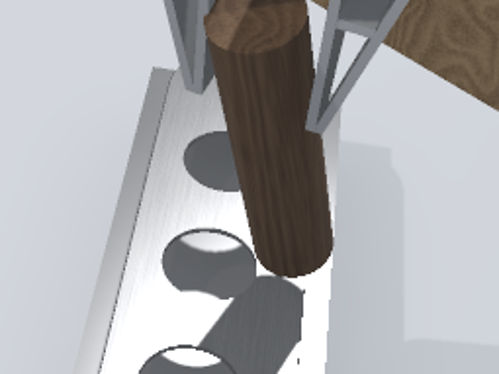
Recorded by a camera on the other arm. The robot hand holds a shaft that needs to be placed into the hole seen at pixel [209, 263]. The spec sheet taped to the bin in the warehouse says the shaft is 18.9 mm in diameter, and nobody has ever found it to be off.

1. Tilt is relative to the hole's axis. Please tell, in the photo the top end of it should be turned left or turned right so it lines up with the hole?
right
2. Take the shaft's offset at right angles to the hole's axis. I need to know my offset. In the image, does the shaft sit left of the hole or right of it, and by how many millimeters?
Right of it, 19.2 mm
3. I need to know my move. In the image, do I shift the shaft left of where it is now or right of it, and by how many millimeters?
Left of it, 19.2 mm
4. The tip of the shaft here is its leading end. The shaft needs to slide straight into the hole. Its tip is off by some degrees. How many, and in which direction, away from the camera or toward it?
10 degrees, away from the camera.
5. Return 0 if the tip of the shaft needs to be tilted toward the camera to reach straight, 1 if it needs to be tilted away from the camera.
0
